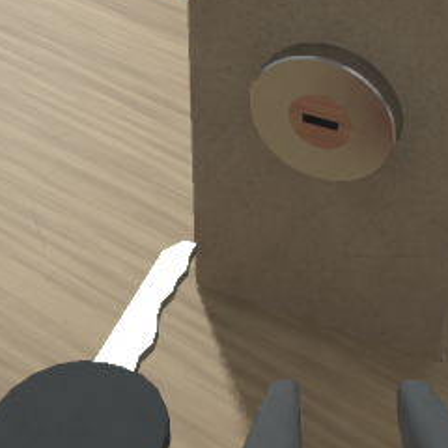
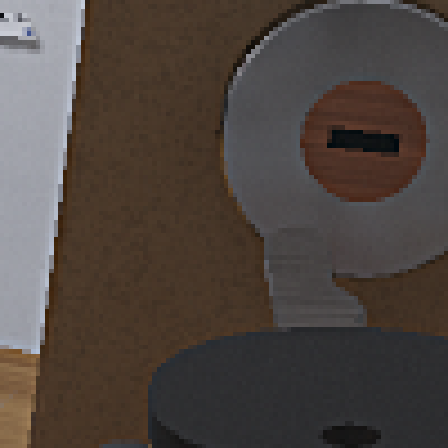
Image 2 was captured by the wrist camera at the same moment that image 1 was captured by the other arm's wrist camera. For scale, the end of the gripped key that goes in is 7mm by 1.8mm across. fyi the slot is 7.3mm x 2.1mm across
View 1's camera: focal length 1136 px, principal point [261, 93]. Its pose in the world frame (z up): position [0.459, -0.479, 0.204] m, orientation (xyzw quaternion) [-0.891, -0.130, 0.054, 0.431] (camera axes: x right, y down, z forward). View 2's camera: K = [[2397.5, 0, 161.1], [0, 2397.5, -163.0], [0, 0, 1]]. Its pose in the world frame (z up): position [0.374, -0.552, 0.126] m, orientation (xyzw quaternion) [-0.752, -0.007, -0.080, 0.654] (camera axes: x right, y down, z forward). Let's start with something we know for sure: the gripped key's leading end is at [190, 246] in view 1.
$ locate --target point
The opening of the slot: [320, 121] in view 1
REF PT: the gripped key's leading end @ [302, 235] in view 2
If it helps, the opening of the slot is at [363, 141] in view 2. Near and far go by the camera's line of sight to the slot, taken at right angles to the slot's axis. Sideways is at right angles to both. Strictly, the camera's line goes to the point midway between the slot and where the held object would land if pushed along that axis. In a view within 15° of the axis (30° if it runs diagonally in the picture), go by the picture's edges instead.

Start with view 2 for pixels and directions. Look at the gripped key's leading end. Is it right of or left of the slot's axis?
left

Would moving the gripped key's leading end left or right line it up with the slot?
right

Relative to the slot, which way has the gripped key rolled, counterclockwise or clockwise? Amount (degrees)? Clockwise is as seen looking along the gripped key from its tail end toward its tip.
7.8° counterclockwise

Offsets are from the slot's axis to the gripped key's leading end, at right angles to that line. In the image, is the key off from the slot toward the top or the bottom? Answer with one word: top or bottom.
top

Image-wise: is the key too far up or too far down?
Too far up

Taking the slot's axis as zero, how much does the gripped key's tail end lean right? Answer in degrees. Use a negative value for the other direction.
0.9
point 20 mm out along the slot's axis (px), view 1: [282, 188]
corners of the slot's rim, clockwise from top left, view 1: [302, 112], [338, 122], [338, 131], [302, 121]
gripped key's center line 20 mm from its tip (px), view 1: [137, 334]
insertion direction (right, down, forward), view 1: [0.38, -0.57, 0.73]
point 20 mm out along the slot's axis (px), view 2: [379, 195]
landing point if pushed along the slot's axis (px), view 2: [283, 119]
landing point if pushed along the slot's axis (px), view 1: [278, 106]
